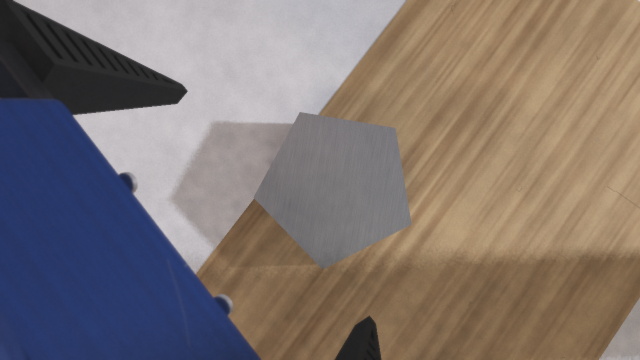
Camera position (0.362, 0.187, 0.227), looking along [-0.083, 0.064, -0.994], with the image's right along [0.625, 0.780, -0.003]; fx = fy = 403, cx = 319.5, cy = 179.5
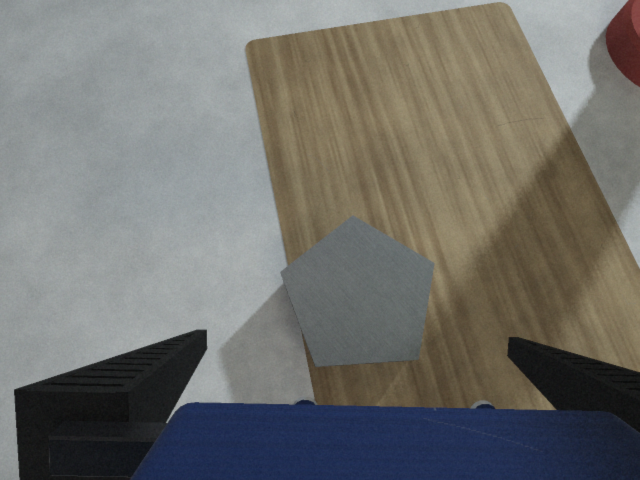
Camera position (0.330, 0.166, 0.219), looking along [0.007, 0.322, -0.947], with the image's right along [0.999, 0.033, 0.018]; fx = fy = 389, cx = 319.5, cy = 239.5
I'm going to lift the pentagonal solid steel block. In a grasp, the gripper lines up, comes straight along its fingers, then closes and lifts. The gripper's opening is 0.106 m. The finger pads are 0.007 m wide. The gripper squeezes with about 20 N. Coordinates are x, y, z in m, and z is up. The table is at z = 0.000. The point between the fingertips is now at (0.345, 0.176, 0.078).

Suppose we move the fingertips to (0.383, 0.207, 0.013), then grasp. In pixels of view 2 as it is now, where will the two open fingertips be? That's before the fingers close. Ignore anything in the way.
(315, 292) and (513, 297)

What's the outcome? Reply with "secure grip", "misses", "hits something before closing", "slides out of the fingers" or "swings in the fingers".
hits something before closing

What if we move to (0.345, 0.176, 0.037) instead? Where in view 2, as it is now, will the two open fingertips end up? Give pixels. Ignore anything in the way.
(230, 346) and (464, 352)

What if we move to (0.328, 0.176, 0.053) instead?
(179, 342) and (437, 348)

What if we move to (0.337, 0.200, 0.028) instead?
(221, 296) and (436, 302)

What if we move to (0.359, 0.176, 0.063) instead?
(252, 343) and (525, 350)
